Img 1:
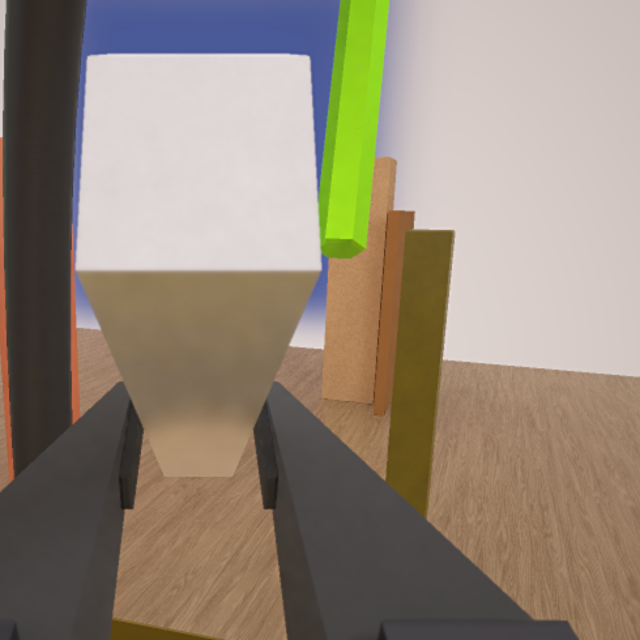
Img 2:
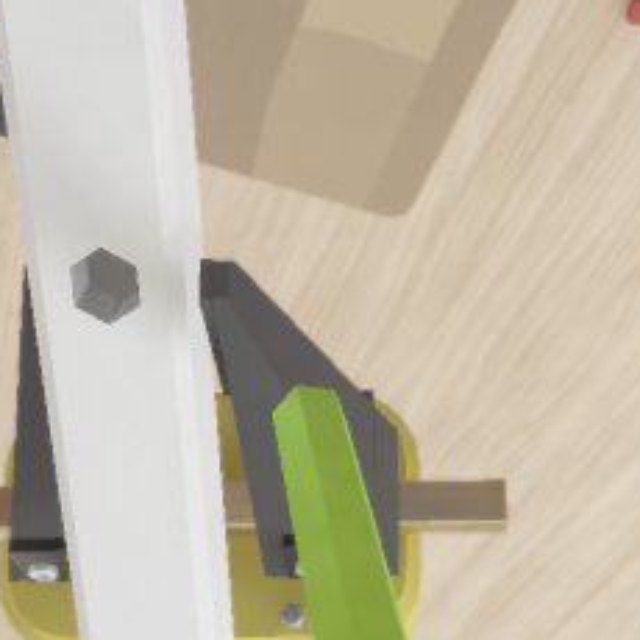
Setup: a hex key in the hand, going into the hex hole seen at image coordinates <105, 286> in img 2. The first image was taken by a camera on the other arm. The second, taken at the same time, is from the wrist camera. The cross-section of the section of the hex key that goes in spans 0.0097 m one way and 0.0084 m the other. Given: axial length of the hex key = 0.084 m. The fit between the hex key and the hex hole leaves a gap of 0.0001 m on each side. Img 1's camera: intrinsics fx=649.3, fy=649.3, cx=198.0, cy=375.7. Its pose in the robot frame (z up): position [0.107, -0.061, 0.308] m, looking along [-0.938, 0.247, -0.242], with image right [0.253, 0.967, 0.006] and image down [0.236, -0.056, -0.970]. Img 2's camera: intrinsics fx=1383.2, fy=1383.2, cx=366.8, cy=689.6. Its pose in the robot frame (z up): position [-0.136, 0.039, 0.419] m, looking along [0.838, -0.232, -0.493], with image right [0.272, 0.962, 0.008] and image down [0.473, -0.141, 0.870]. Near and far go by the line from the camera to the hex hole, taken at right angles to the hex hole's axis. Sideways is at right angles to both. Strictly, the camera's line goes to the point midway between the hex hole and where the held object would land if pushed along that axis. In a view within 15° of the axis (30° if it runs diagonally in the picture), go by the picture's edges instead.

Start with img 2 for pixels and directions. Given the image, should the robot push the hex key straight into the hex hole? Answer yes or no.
No. Tilt the hex key's back end 9° left, pivoting on its tip. Roll it 17° clockwise, as seen from its back end. Shift the hex key 29.7 mm left and 3.2 mm to the near side. Then push it straight in.

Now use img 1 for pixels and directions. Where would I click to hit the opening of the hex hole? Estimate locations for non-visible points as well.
(199, 322)

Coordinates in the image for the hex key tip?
(338, 250)

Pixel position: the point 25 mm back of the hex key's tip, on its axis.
(351, 129)

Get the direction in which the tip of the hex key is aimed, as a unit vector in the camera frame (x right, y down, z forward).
[-0.14, 0.97, -0.19]

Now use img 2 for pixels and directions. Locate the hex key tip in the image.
(309, 416)

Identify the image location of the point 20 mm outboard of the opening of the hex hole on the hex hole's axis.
(75, 332)

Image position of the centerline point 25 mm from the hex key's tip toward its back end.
(330, 508)

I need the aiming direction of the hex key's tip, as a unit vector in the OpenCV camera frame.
[-0.13, -0.58, 0.81]

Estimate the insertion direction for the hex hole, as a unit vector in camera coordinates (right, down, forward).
[0.01, -0.51, 0.86]

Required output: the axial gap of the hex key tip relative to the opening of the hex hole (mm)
8.8

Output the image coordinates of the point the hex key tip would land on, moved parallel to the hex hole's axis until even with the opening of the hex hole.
(312, 393)

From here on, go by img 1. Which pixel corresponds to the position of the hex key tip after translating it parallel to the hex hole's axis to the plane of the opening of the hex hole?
(341, 294)

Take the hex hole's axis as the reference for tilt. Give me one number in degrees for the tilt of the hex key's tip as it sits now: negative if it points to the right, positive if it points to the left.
+8°

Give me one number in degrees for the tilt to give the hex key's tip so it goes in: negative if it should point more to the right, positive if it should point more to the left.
-8°
